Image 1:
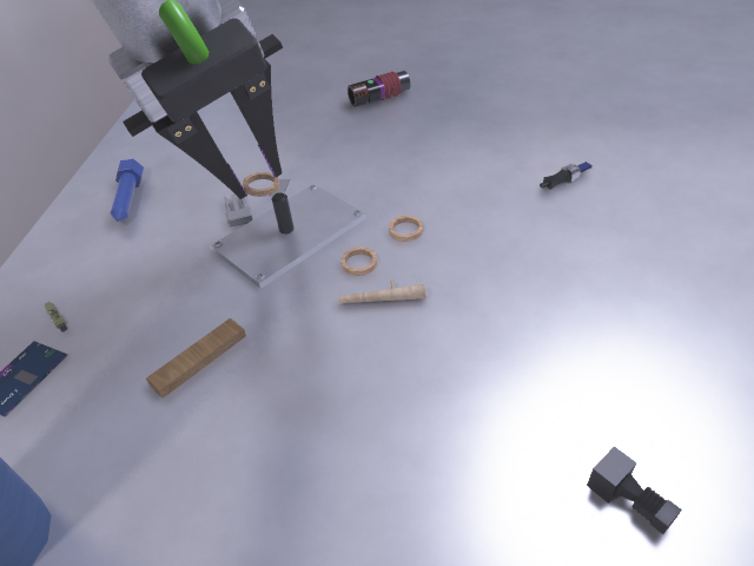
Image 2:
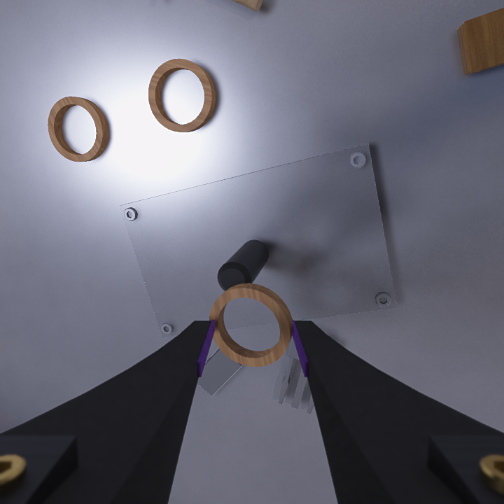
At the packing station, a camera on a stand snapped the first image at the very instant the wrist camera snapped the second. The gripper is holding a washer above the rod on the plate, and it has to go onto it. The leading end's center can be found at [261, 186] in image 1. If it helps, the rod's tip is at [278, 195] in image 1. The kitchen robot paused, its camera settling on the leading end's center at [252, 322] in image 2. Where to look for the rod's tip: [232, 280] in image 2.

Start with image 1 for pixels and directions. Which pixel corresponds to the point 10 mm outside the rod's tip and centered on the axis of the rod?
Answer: [276, 186]
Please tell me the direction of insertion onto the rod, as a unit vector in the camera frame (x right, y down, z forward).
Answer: [0.07, 0.71, 0.70]
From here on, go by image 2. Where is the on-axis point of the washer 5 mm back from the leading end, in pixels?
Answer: [248, 327]
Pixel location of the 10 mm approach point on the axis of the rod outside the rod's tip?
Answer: [224, 289]
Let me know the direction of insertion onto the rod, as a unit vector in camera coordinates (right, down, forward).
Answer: [0.24, -0.27, 0.93]
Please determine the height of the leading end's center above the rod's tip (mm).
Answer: 6 mm
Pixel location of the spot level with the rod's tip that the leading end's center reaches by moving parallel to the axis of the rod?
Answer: [256, 315]
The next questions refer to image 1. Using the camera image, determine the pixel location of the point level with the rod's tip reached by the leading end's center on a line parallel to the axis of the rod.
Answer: [262, 192]
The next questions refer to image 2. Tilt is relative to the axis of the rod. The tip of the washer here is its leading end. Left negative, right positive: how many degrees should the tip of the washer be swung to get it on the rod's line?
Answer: -5°
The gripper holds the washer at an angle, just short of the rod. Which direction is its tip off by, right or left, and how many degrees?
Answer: Right, 5 degrees
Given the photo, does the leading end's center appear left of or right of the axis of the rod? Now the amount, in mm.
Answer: right, 9 mm
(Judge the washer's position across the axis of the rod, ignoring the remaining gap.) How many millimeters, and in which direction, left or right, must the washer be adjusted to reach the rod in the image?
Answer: 9 mm, left
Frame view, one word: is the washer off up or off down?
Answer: down
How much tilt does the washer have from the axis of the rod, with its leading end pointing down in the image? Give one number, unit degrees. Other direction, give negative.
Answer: 1
